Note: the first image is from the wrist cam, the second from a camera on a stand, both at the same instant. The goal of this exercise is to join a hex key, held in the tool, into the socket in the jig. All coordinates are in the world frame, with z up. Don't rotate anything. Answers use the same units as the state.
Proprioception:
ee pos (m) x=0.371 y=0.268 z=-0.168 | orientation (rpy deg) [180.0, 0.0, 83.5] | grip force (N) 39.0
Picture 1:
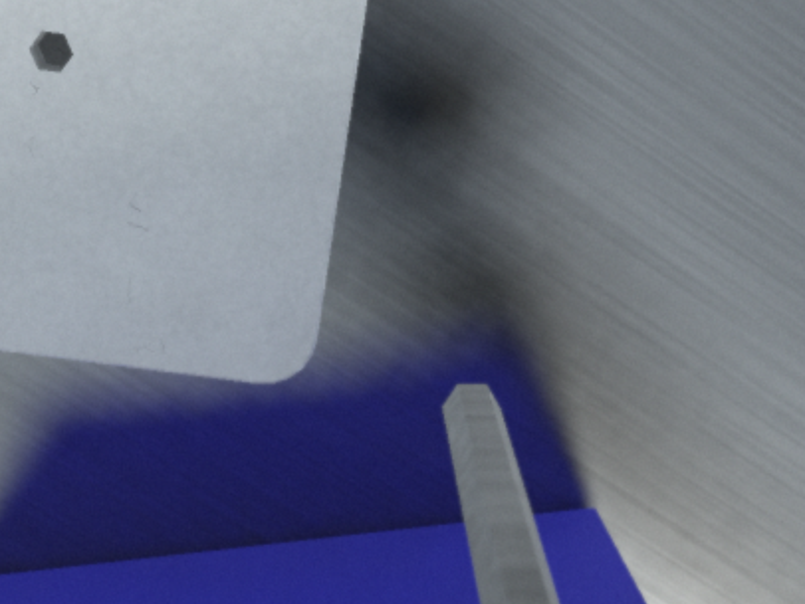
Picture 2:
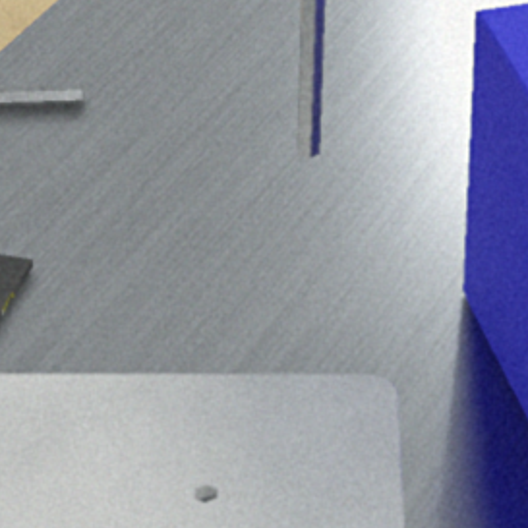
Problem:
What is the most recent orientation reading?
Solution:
[180.0, 0.0, 83.5]

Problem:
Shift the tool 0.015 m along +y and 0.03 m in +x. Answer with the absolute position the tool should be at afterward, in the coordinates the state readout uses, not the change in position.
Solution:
x=0.401 y=0.283 z=-0.168
